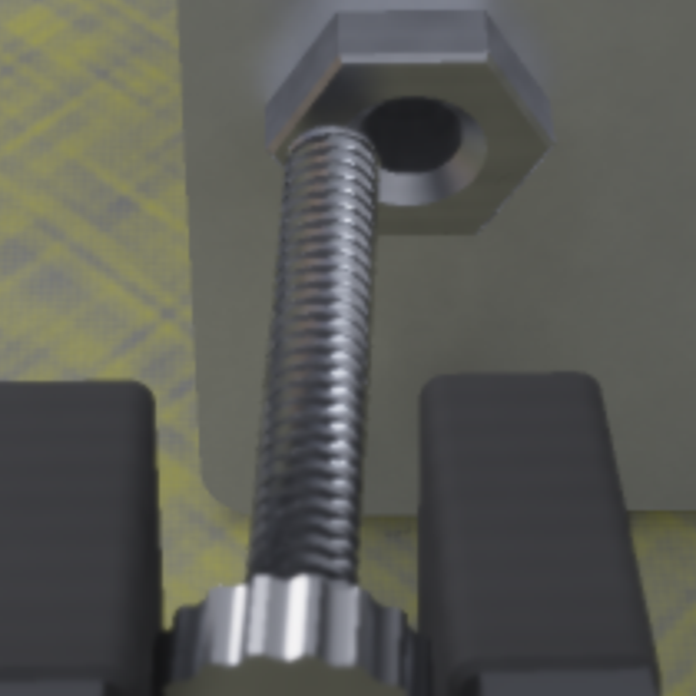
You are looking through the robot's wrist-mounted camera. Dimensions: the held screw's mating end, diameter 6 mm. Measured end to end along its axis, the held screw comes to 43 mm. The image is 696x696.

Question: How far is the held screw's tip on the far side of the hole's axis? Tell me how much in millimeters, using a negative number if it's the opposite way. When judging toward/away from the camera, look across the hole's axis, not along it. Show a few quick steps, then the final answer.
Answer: Tip at (333, 159), hole at (411, 151)
Gap along the axis ≈ 2.8 mm
Pushed straight in, it lands at (332, 128)
Its miss has a component of 27.6 px closer to the camera
Scale that way ≈ 11.66 px/mm
Offset = 27.6 / 11.66 = 2.4 mm
Answer: -2.4

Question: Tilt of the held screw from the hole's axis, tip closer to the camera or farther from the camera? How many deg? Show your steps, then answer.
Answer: Tip at (333, 159)
30 mm back along its center line: (305, 535)
If it were straight, that would be at (347, 554)
The difference has a component of 19.8 px closer to the camera
At about 11.91 px/mm, that's 19.8 / 11.91 = 1.7 mm
Its tail end leans asin(1.7 / 30) = 3° that way, so its tip points farther from the camera
Answer: 3° farther

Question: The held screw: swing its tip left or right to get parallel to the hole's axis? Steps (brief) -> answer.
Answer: Tip at (333, 159)
30 mm back along its center line: (305, 535)
If it were straight, that would be at (347, 554)
The difference has a component of 40.5 px left
At about 19.07 px/mm, that's 40.5 / 19.07 = 2.1 mm
Its tail end leans asin(2.1 / 30) = 4° that way, so its tip points right
Answer: Left

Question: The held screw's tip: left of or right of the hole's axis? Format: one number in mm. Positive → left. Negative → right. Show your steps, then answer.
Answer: Tip at (333, 159), hole at (411, 151)
Gap along the axis ≈ 2.8 mm
Pushed straight in, it lands at (332, 128)
Its miss has a component of 77.8 px left
Scale that way ≈ 16.05 px/mm
Offset = 77.8 / 16.05 = 4.8 mm
Answer: 4.8

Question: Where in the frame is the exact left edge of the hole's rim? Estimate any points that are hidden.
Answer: (358, 154)

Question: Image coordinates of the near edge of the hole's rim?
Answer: (409, 112)

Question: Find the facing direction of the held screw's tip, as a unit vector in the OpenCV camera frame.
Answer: [0.05, -0.62, 0.78]

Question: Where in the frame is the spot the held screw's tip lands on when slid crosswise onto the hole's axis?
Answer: (413, 183)
